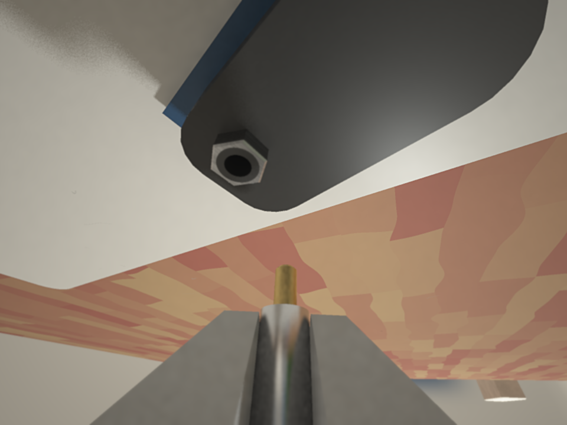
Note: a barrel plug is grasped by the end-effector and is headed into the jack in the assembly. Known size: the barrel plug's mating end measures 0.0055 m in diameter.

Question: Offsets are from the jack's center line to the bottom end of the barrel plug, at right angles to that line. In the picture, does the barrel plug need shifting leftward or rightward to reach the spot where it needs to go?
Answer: It needs shifting leftward.
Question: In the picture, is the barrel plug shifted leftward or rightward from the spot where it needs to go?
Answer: It's shifted rightward.
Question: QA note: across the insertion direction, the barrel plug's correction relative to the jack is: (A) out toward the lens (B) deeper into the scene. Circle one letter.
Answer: A
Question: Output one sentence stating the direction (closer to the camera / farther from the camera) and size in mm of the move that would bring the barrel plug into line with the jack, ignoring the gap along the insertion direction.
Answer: Move it 22 mm closer to the camera.
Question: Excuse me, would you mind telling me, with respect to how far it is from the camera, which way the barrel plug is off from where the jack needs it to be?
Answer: Too far from the camera
